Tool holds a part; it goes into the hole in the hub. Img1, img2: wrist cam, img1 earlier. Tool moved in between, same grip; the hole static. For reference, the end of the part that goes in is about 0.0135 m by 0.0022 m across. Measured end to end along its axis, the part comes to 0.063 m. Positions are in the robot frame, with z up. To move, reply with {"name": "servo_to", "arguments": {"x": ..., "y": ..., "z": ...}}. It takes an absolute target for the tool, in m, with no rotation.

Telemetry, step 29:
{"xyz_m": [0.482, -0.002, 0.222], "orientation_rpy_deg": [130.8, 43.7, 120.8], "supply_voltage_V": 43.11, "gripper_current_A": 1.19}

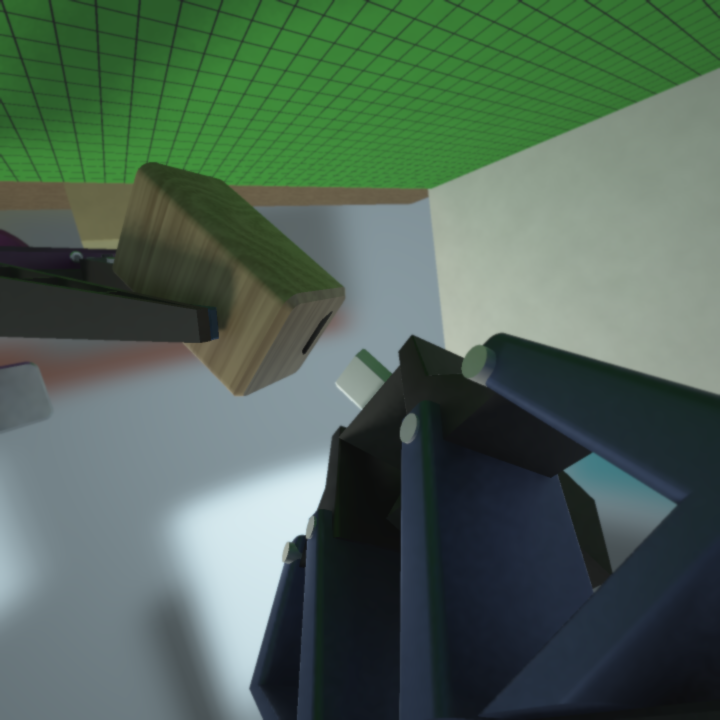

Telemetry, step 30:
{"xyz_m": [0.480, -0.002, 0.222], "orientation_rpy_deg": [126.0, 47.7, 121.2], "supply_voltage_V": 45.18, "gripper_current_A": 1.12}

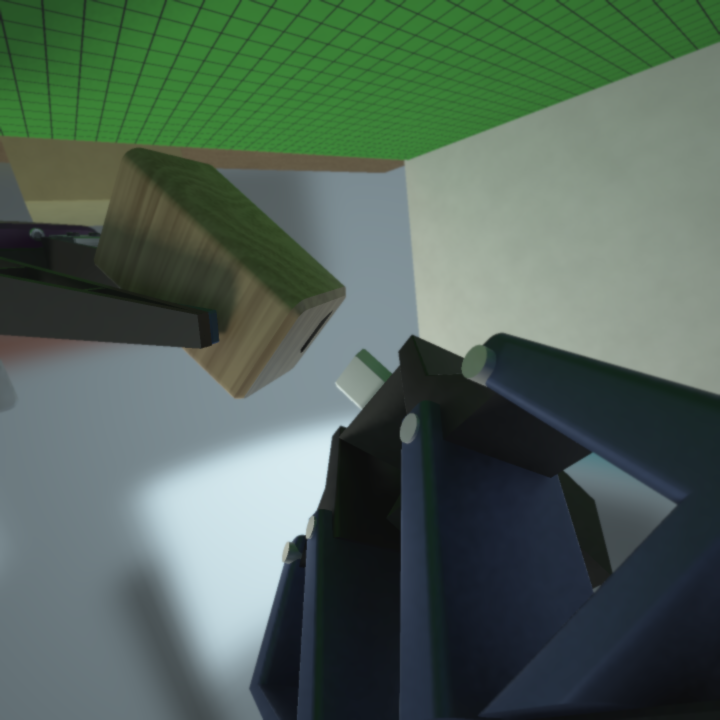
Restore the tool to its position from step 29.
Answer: {"name": "servo_to", "arguments": {"x": 0.482, "y": -0.002, "z": 0.222}}
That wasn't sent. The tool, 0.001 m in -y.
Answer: {"name": "servo_to", "arguments": {"x": 0.480, "y": -0.003, "z": 0.222}}
